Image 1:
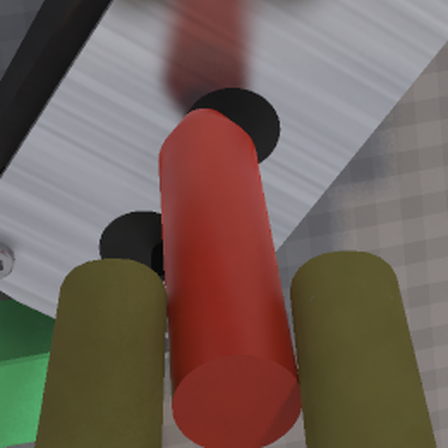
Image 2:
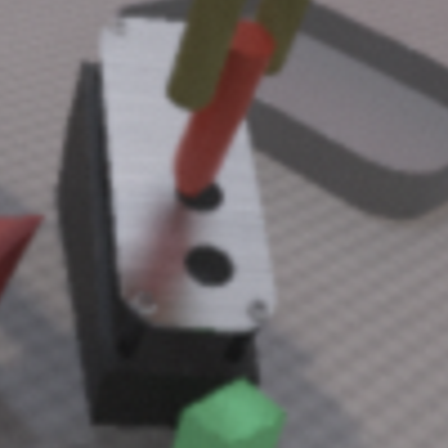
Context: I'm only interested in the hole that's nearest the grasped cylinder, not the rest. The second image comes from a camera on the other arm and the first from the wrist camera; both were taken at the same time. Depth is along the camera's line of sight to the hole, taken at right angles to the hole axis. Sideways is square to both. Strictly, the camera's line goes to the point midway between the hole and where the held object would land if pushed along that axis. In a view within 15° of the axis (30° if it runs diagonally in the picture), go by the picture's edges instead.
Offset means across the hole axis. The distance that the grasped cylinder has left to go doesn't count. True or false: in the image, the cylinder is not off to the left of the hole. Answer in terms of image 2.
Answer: False
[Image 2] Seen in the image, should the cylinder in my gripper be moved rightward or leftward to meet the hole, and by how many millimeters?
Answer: Rightward, 3.8 mm
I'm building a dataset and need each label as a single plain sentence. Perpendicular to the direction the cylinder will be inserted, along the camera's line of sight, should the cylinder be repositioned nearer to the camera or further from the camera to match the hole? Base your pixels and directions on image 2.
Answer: It should be repositioned further from the camera.
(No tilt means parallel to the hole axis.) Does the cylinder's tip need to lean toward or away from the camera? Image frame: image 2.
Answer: It needs to lean away from the camera.
